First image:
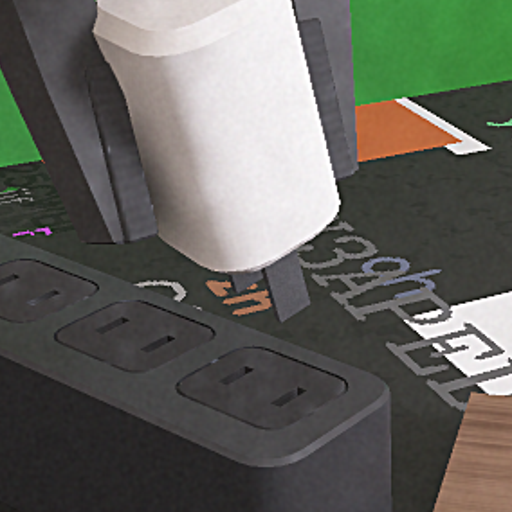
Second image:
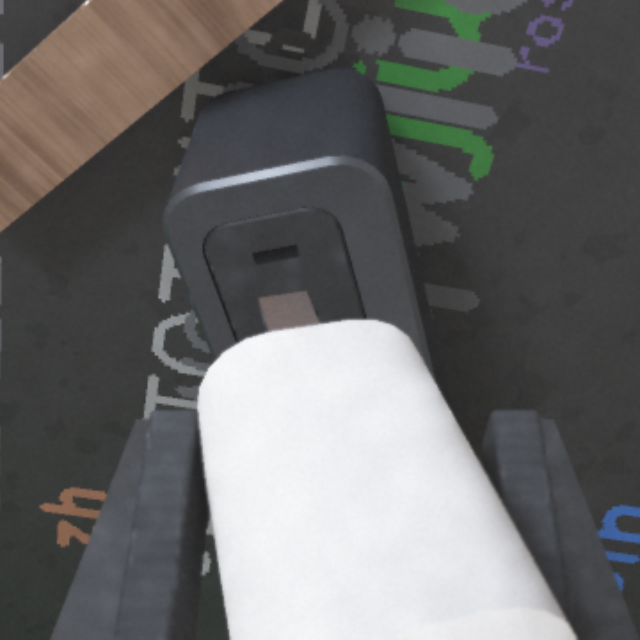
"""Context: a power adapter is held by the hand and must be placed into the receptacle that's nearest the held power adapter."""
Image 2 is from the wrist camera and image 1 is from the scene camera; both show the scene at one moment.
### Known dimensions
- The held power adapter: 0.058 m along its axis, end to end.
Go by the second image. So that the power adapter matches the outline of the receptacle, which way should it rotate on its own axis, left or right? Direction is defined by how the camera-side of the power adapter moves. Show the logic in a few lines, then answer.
Across its leading end, its midline runs from x=260, y=341 to x=307, y=334
Matched to the receptacle, that would run from x=261, y=345 to x=306, y=329
So it's rolled about 13° right
Final answer: Left
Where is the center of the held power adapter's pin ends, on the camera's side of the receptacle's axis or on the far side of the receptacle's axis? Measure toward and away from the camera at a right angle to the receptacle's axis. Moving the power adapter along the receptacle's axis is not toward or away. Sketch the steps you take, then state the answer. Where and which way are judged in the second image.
The second image: leading end at x=284, y=337, receptacle at x=286, y=287
The first image: leading end at x=271, y=298, receptacle at x=262, y=386
Let g be the gap along the axis, d the offset away from the second image's camera, and s the offset to the right in the second image
s ≈ 0.3 mm
In the second image it looks 6.6 mm out along the axis: 0.58 g + 0.81 d = 6.6
In the first image it looks 14.6 mm out along the axis: 0.87 g + 0.45 d - 0.22 s = 14.6
Solving: g = 20.1 mm, d = -6.2 mm
Final answer: Camera's side
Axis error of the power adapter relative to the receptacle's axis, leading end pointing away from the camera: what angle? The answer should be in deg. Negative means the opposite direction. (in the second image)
4
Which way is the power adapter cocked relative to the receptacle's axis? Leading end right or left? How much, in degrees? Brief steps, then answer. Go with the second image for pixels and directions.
Leading end at x=284, y=337
30 mm back along its center line: x=339, y=503
If it were straight, that would be at x=266, y=520
The difference has a component of 70.7 px right
At about 9.65 px/mm, that's 70.7 / 9.65 = 7.3 mm
Its rear end leans asin(7.3 / 30) = 14° that way, so its leading end points left
Final answer: Left, 14°
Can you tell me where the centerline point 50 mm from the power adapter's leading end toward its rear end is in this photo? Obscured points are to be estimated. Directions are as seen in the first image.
x=195, y=38
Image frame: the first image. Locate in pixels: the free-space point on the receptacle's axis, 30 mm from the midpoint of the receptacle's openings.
x=253, y=232
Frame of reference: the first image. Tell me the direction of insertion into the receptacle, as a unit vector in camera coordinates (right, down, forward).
[0.00, 0.92, 0.40]
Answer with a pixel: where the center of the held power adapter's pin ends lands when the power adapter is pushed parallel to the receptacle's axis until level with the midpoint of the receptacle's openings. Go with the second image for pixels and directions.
x=292, y=255
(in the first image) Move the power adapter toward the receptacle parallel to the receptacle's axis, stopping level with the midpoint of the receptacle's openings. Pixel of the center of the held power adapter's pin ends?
x=276, y=401
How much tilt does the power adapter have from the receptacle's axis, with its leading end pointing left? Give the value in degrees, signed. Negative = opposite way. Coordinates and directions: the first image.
-11
